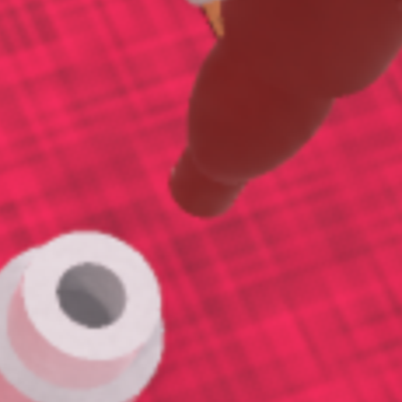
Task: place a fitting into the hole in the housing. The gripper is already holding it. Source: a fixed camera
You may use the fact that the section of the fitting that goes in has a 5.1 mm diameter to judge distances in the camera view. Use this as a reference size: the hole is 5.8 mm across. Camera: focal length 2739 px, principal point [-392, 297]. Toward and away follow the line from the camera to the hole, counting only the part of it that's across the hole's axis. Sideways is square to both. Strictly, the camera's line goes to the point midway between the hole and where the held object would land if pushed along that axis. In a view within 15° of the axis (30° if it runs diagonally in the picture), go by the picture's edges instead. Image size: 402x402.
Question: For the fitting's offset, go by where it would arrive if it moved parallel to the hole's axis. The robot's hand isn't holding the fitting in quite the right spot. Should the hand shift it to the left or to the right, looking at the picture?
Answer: It should shift it to the left.
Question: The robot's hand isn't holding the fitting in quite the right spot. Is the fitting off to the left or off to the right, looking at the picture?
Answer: It's off to the right.
